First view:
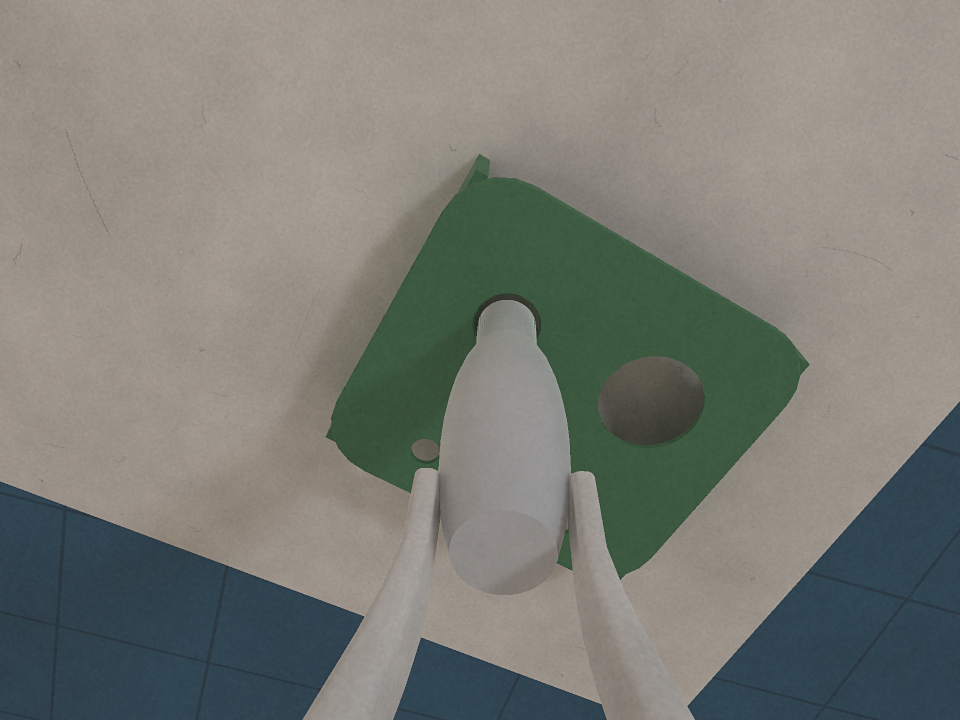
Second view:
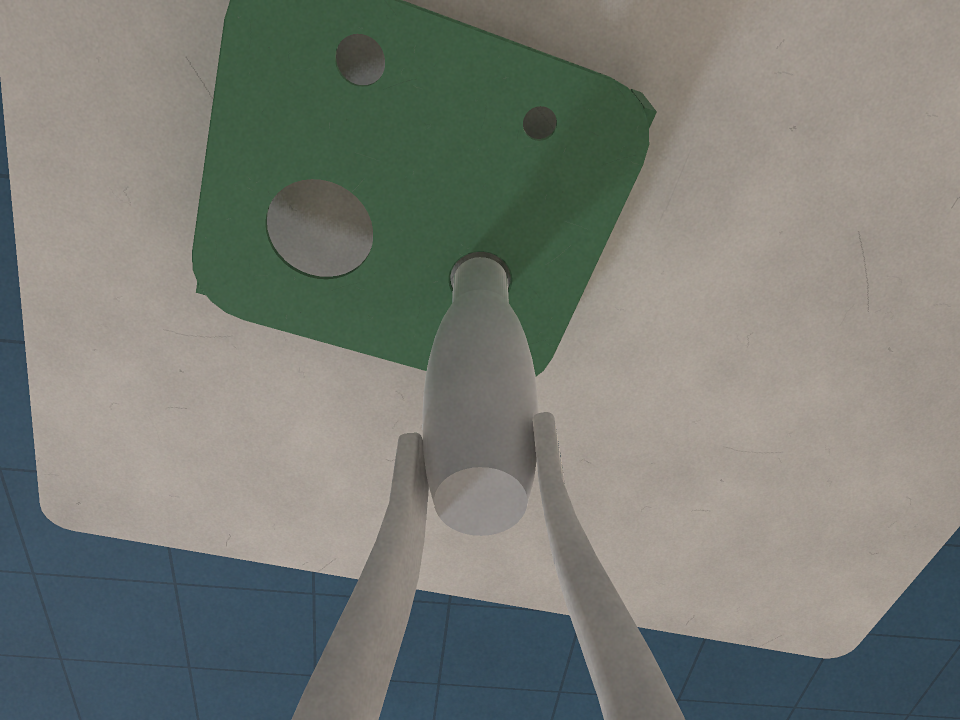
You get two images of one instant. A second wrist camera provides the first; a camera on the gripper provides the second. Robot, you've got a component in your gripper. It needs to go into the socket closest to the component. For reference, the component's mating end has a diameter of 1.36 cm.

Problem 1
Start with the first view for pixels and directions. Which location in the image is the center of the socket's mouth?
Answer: (506, 325)

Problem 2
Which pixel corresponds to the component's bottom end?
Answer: (506, 325)

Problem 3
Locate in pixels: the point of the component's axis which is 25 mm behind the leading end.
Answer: (506, 374)

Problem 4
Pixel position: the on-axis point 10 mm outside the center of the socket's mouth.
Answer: (506, 343)

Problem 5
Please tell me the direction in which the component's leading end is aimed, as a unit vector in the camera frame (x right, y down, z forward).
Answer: [0.04, -0.44, 0.90]

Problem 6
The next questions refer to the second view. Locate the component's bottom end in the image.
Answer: (480, 280)

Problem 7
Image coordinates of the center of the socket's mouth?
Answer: (480, 280)

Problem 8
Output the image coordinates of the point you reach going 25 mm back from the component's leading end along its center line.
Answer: (480, 331)

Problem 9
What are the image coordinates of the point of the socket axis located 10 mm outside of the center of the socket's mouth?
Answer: (480, 299)

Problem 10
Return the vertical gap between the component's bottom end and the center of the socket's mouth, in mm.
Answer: 0

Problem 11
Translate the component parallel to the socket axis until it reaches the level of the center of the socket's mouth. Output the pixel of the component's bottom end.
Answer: (480, 280)

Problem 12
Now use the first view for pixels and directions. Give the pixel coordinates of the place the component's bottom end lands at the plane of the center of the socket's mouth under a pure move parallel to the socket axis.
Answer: (506, 325)
